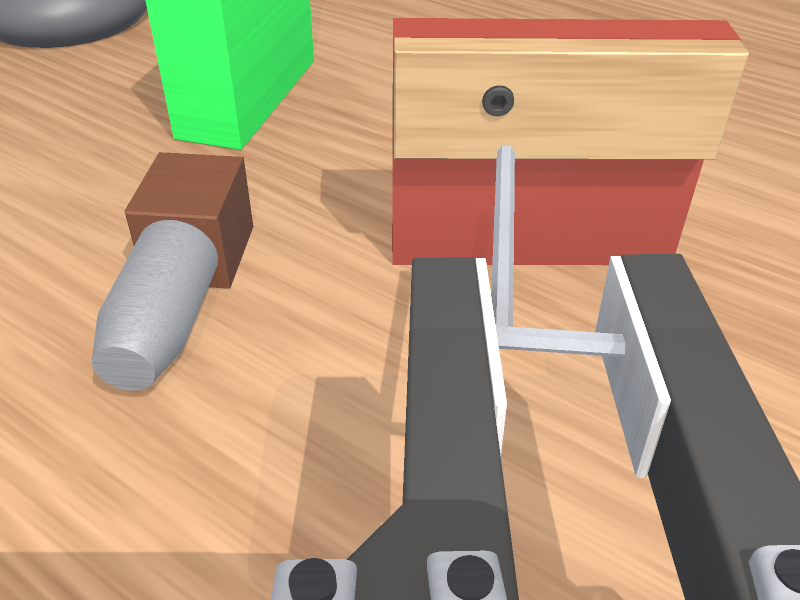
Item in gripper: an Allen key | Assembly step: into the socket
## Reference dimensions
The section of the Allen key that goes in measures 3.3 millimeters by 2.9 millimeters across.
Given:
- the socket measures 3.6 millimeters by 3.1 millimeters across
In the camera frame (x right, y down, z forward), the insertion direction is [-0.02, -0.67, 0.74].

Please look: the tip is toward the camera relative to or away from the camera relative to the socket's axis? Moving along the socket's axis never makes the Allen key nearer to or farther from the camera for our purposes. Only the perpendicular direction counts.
Toward
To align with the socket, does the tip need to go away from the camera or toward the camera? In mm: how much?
3.1 mm away
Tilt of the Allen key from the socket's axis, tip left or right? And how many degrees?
7° right
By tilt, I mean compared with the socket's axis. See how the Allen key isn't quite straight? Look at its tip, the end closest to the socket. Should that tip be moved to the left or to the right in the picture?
Left
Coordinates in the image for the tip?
(505, 152)
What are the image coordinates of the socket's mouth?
(498, 103)
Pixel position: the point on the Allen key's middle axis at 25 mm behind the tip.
(503, 233)
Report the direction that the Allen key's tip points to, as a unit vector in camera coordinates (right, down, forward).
[0.10, -0.67, 0.73]
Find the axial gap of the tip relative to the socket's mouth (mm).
24.4
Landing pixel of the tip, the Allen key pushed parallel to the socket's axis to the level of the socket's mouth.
(493, 90)
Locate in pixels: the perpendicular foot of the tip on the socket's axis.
(511, 164)
